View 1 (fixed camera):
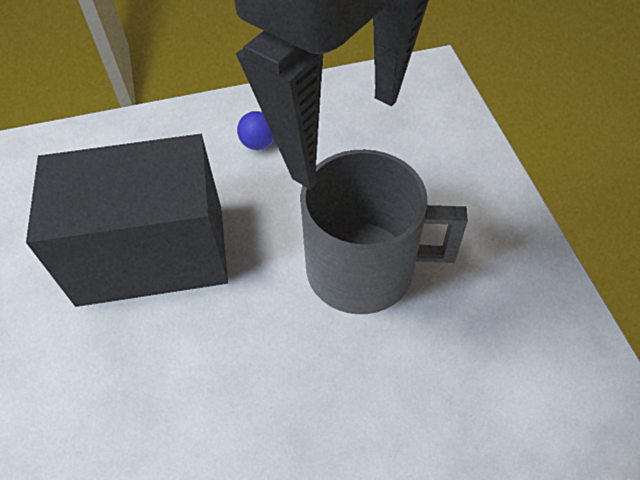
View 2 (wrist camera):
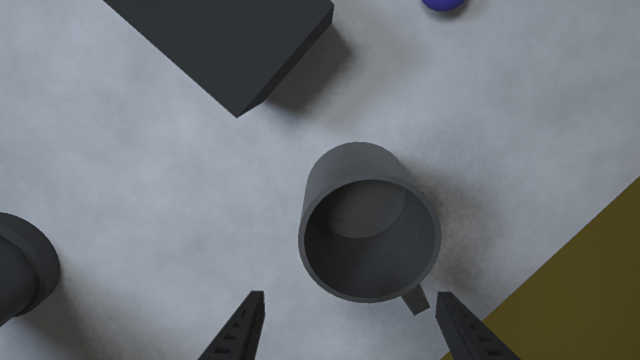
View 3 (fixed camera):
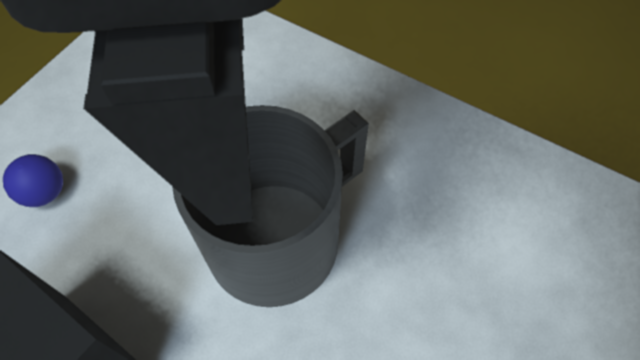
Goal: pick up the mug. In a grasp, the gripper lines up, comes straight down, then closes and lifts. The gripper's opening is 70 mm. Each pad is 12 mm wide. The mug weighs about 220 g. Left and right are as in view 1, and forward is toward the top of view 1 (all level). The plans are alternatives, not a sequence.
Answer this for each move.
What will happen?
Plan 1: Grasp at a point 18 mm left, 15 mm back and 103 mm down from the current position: It's held firmly, and lifts cleanly.
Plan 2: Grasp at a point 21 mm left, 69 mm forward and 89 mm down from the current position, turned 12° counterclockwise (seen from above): The fingers miss it, and close on air.
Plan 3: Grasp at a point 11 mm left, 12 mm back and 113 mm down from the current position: It's held firmly, and lifts cleanly.
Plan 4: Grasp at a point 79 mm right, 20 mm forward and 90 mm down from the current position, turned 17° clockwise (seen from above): A finger hits the mug on the way in.
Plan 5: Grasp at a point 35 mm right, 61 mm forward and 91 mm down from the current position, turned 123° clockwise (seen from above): A finger hits the mug on the way in.
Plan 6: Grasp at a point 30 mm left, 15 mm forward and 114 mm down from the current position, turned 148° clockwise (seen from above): It slips out as the fingers close.
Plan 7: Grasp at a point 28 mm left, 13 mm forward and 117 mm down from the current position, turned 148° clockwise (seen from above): It slips out as the fingers close.
